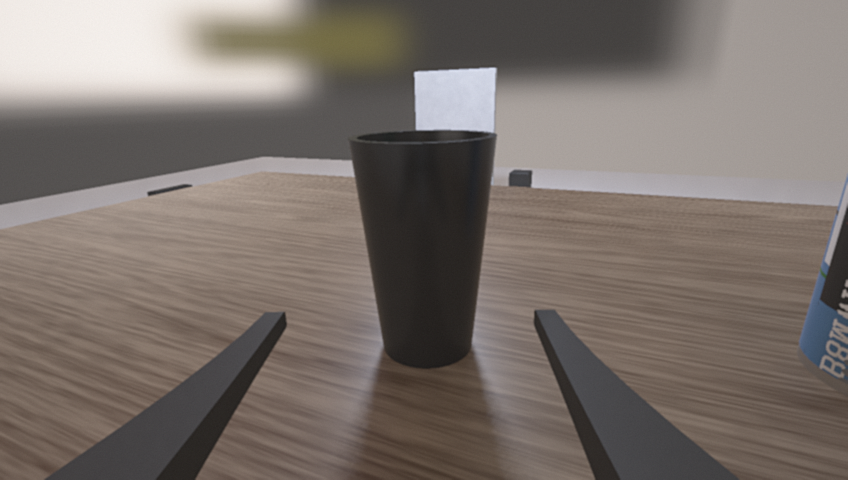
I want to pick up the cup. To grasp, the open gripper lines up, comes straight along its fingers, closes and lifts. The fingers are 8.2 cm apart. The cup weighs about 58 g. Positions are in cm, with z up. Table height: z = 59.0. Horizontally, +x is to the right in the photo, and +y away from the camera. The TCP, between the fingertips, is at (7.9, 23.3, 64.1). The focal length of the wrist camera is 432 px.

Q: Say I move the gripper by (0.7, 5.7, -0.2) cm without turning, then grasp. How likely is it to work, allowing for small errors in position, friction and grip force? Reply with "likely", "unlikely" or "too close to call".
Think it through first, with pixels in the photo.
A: Open fingertips: (339, 260) and (518, 258)
Their height above the table: 4.9 cm
Way in: clear.
The fingers overlap it by 1.8 cm from their tips.
Width at the pads: 5.0 cm
Once gripped, the pads press on it about 20° from head-on.
Weight: about 58 g
Center of mass: (425, 249)
The pads can hold that.
Answer: likely
